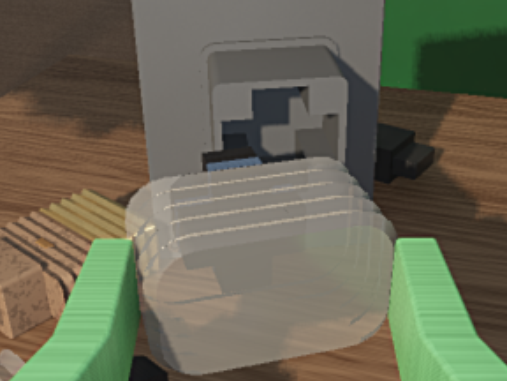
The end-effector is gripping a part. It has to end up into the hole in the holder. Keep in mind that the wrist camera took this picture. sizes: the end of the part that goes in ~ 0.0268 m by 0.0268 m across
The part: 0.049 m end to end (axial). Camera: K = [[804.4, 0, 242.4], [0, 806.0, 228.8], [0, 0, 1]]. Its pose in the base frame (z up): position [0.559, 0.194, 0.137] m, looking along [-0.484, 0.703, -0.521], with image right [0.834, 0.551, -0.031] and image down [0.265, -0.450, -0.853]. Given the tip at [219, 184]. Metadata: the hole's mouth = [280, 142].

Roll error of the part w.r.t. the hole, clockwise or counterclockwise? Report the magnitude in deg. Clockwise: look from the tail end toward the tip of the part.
Clockwise, 1 degree

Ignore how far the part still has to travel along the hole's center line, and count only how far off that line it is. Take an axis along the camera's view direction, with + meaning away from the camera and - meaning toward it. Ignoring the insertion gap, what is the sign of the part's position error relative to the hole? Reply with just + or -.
+

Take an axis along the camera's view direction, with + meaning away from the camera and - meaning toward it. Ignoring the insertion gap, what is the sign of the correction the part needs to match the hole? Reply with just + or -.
-

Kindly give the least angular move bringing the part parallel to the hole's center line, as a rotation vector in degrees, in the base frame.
[0, 0, -10]

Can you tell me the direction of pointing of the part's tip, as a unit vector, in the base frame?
[-0.75, 0.67, 0.01]

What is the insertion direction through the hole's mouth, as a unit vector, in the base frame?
[-0.62, 0.78, 0.00]

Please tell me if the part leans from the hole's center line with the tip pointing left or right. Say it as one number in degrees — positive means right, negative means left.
-10

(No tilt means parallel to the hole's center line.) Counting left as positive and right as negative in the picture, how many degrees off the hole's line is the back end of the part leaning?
-10°

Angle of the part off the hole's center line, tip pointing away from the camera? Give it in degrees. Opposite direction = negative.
-2

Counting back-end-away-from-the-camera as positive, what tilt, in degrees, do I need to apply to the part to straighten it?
-2 degrees

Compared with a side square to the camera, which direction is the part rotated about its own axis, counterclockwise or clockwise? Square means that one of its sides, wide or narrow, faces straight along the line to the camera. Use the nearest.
Clockwise

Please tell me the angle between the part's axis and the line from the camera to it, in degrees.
31 degrees

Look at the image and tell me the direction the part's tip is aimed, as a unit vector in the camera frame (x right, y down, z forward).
[-0.26, -0.50, 0.83]

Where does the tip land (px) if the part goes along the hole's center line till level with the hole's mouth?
[216, 162]

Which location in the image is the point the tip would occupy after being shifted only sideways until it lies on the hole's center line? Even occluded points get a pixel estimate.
[286, 163]
